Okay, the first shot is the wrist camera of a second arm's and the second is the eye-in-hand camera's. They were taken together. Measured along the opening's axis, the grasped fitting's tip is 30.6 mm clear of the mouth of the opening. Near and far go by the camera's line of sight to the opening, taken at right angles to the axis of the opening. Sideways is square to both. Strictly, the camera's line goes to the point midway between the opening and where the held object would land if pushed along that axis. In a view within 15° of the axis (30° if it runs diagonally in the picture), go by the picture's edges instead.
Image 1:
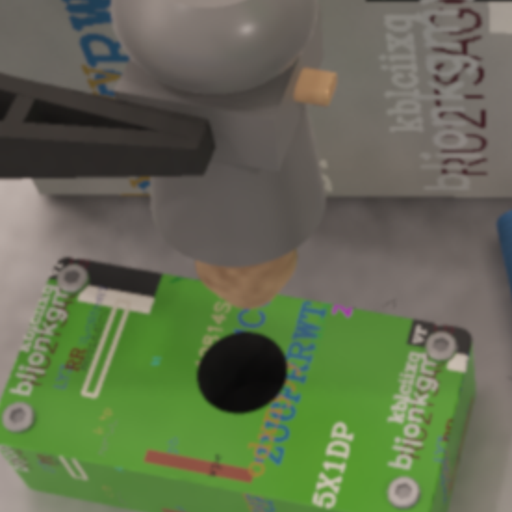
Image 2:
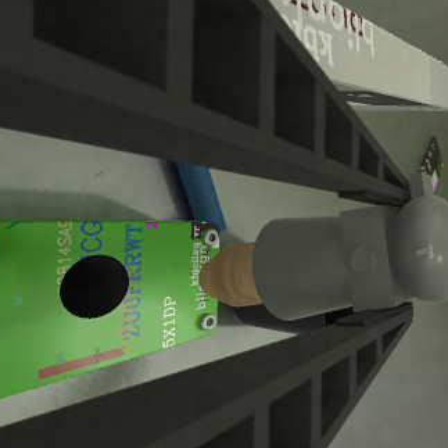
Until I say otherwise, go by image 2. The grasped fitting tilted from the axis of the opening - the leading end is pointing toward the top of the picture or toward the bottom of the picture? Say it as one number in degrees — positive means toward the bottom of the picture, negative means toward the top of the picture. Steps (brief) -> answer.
Leading end at [213, 278]
50 mm back along its center line: [383, 255]
If it were straight, that would be at [383, 289]
The difference has a component of 34.0 px toward the top of the picture
At about 3.74 px/mm, that's 34.0 / 3.74 = 9.1 mm
Its tail end leans asin(9.1 / 50) = 10° that way, so its leading end points toward the bottom of the picture
=> 10

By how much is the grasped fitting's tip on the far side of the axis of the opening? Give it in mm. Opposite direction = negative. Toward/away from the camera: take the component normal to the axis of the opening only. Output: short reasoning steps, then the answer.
Image 2: leading end at [213, 278], opening at [96, 286]
Image 1: leading end at [249, 286], opening at [242, 372]
Let g be the gap along the axis, d the offset away from image 2's camera, and s the offset downward in image 2
s ≈ -4.1 mm
In image 2 it looks 23.3 mm out along the axis: 0.64 g + 0.77 d + 0.01 s = 23.3
In image 1 it looks 13.7 mm out along the axis: 0.47 g - 0.64 d - 0.62 s = 13.7
Solving: g = 30.5 mm, d = 5.0 mm
=> 5.0

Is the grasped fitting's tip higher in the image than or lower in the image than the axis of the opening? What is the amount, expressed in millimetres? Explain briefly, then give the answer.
Leading end at [213, 278], opening at [96, 286]
Gap along the axis ≈ 30.6 mm
Pushed straight in, it lands at [118, 272]
Its miss has a component of 15.0 px toward the top of the picture
Scale that way ≈ 3.62 px/mm
Offset = 15.0 / 3.62 = 4.1 mm
=> 4.1 mm higher
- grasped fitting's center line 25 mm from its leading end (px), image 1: [237, 189]
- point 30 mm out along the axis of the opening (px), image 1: [214, 297]
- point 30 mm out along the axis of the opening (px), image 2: [194, 292]
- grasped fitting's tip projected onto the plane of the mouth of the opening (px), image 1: [275, 363]

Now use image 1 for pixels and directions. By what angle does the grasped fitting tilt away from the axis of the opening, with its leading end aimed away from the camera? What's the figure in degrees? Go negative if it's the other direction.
-8

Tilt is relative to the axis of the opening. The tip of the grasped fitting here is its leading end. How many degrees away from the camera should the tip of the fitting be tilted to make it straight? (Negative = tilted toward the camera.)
8°

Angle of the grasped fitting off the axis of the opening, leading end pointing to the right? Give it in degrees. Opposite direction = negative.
-7

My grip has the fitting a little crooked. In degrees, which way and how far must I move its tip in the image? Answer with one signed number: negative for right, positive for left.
-7°

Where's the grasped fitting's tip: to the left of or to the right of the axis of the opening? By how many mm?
6.5 mm right

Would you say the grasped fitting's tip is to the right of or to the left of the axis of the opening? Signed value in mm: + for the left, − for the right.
-6.5
